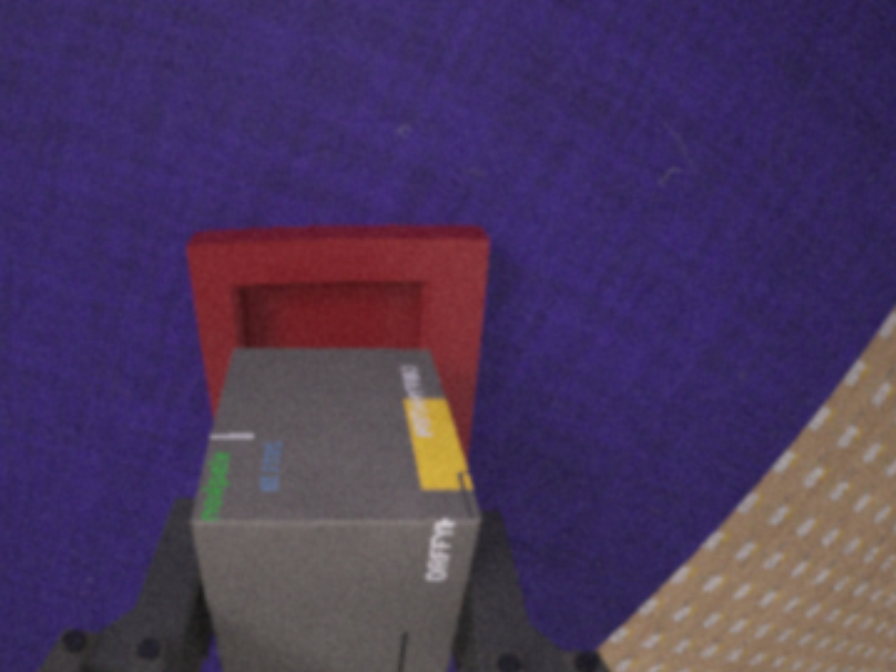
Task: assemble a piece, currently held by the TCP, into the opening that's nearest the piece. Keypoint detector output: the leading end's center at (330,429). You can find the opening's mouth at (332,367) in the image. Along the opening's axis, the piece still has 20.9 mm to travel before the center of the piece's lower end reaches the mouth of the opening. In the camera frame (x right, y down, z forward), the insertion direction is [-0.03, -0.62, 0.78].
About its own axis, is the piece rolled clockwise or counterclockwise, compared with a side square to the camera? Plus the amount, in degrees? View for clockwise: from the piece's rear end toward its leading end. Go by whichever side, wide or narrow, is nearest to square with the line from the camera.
1 degree clockwise
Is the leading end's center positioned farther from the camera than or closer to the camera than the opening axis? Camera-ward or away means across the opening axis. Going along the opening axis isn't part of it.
farther
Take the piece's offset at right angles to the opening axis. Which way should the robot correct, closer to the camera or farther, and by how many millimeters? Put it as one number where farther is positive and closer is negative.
-7 mm
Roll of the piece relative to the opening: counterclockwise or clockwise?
clockwise
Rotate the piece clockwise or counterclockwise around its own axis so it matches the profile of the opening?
counterclockwise
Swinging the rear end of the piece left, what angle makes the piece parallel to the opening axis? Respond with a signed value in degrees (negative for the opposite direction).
2
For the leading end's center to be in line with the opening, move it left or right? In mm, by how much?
0 mm
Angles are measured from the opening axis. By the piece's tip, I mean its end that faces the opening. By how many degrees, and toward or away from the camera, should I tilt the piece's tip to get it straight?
3 degrees, toward the camera.
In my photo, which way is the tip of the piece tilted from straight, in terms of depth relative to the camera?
Away from the camera
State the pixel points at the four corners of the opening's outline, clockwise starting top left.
(237,291), (423,287), (416,435), (256,438)
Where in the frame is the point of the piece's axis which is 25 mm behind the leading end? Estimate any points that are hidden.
(332,485)
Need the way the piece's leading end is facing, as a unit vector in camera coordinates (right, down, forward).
[-0.07, -0.58, 0.81]
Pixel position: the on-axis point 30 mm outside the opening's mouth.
(329,427)
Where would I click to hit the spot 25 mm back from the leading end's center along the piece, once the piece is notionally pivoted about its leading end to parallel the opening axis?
(328,489)
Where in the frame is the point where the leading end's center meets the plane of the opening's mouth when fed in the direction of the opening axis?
(332,388)
